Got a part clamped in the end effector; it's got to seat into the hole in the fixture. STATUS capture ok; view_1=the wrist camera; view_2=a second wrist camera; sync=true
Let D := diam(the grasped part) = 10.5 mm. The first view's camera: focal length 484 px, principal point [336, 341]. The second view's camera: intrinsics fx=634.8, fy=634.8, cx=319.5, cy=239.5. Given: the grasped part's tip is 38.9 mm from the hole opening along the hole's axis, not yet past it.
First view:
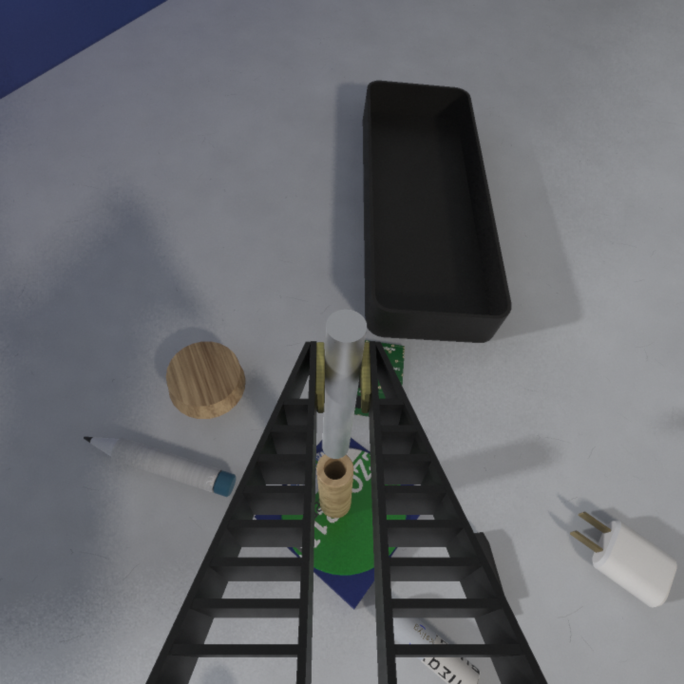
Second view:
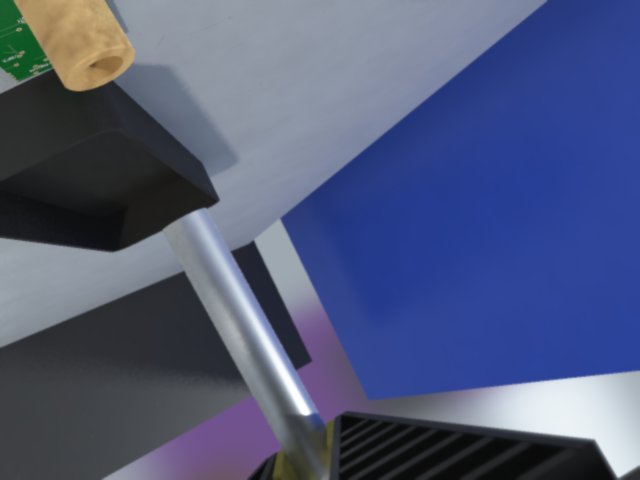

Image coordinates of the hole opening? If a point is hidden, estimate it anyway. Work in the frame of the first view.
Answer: [335, 468]
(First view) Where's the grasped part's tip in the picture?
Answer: [335, 446]
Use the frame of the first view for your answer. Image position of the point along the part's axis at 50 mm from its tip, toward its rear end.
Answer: [341, 384]
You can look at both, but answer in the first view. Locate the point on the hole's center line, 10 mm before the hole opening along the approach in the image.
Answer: [335, 460]
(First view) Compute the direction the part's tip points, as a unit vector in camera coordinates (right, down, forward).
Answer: [-0.04, 0.56, 0.83]
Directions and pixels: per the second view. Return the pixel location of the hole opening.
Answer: [101, 70]
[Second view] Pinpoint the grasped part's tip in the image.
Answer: [184, 219]
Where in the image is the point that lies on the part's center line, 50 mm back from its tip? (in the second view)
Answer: [295, 421]
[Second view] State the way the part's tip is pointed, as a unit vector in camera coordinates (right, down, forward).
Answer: [-0.48, -0.88, 0.00]
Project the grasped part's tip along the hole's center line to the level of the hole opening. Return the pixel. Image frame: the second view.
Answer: [92, 65]
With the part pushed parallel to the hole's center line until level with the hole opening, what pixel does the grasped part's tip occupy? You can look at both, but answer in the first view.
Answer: [335, 478]
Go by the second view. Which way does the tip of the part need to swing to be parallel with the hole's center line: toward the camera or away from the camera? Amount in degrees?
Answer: 0°
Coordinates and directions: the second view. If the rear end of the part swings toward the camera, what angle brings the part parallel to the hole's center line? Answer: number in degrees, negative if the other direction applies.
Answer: 0
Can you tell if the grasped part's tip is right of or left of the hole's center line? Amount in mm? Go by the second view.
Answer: Left, 1 mm
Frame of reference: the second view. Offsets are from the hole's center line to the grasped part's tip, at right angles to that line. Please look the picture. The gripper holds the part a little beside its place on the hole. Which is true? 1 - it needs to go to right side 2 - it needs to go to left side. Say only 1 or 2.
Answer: 1
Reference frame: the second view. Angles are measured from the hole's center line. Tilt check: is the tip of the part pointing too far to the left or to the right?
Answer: right
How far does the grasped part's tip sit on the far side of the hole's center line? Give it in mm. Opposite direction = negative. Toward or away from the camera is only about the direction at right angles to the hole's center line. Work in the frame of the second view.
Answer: -5
